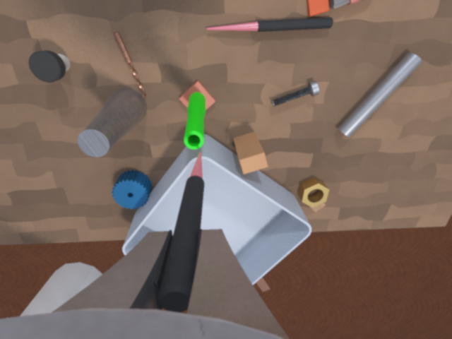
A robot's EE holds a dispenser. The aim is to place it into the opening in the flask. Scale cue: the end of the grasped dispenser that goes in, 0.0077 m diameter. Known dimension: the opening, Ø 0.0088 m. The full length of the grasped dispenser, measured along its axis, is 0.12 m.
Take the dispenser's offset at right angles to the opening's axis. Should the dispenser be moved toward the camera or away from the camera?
toward the camera
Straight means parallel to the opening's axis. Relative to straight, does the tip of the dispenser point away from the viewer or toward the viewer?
away
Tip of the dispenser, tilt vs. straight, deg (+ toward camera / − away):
-6°
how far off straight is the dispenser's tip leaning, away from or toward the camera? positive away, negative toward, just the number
+6°
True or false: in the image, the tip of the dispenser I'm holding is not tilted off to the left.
True
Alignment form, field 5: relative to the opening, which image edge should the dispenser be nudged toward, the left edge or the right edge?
Left edge
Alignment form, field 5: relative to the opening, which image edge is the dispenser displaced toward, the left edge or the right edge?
Right edge
